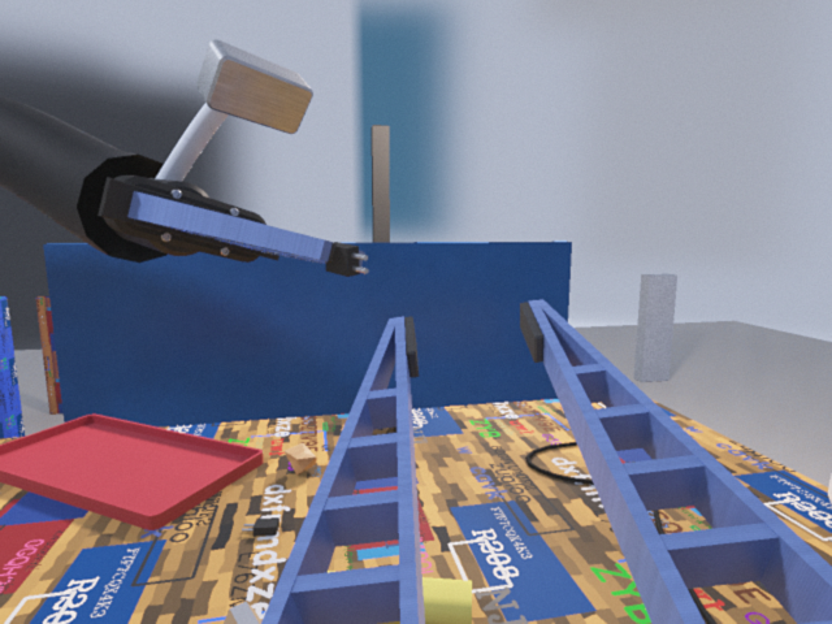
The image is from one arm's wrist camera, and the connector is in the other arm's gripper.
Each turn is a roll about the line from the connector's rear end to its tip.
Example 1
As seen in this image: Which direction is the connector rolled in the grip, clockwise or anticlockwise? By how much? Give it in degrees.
22° anticlockwise
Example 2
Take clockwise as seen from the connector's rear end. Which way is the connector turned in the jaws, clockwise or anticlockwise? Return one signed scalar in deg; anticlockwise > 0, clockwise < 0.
-22
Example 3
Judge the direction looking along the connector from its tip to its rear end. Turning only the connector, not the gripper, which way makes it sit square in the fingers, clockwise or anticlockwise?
Clockwise
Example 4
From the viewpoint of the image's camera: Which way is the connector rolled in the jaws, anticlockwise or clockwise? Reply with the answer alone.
Anticlockwise
